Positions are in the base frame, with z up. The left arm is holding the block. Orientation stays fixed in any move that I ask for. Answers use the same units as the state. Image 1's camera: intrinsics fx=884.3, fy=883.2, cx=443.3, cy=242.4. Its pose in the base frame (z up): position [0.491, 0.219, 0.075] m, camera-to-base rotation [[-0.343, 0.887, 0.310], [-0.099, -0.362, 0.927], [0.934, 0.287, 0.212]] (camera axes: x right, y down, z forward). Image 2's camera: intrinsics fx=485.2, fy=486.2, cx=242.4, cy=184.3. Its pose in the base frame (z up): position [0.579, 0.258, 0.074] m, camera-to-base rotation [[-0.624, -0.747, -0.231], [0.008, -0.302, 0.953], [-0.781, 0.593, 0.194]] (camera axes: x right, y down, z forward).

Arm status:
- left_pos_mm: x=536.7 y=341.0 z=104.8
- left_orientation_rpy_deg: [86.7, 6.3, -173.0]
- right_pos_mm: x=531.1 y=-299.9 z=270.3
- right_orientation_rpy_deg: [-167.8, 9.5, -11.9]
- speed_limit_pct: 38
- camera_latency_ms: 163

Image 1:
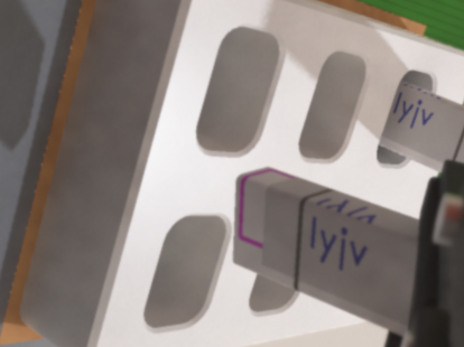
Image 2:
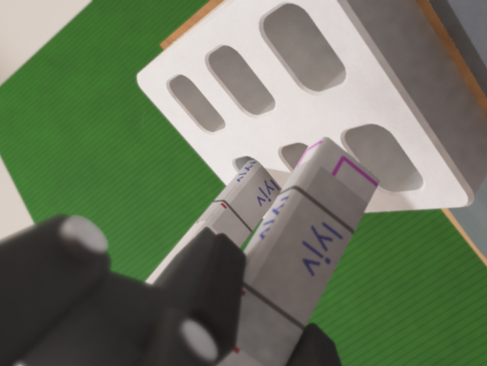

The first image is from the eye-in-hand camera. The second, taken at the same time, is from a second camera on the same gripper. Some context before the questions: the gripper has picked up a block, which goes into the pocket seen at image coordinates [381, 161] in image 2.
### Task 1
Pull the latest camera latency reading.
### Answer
163 ms
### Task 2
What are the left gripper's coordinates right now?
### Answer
x=536.7 y=341.0 z=104.8
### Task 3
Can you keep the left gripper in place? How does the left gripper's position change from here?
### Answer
x=0.0 y=0.0 z=0.0
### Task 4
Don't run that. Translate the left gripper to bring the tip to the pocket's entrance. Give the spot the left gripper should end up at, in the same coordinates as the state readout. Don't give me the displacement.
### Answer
x=522.7 y=364.3 z=96.8
